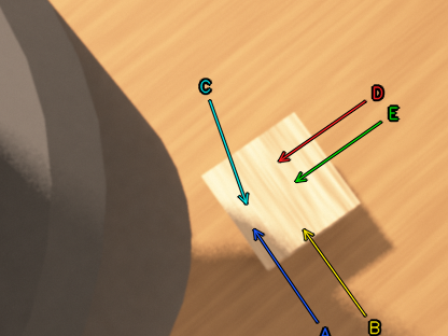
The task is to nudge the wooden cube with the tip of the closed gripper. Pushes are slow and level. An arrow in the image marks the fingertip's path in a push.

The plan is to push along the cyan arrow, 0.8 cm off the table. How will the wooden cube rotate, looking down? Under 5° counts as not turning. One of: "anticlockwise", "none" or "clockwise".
anticlockwise
